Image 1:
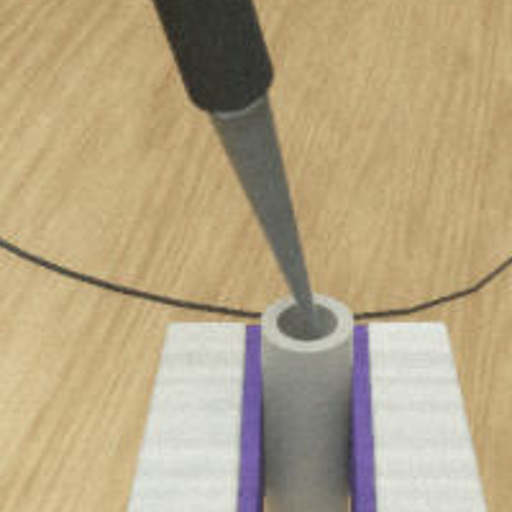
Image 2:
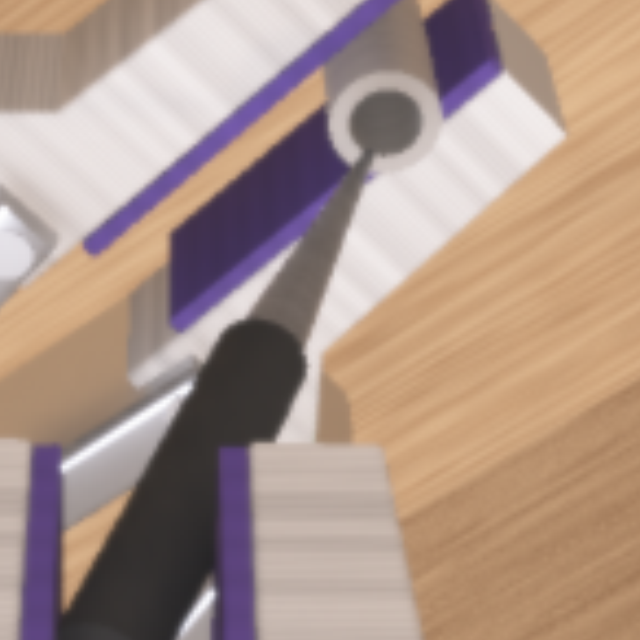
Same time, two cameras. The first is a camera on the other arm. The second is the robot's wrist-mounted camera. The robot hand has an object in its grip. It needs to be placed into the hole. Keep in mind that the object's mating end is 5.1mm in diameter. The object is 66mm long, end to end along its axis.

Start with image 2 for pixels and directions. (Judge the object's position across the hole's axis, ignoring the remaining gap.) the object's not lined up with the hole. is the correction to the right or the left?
to the right

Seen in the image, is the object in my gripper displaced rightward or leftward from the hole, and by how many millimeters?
Leftward, 2 mm

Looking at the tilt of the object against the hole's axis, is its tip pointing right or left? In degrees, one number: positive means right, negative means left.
17.4

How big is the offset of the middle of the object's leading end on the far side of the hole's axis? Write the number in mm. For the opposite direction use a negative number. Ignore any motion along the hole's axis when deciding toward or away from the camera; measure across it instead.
2

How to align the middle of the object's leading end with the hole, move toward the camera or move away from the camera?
Toward
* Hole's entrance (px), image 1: [307, 321]
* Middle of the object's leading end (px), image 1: [313, 328]
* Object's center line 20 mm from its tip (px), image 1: [263, 180]
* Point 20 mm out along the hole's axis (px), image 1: [307, 136]
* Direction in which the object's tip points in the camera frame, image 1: [0.21, 0.55, 0.81]
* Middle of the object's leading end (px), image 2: [368, 154]
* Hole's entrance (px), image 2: [385, 123]
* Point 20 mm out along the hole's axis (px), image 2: [406, 253]
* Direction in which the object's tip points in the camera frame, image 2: [0.32, -0.58, 0.75]
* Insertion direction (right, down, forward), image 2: [0.01, -0.60, 0.80]
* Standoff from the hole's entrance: 1 mm
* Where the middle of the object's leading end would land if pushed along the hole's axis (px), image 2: [367, 147]
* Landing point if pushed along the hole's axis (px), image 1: [313, 338]
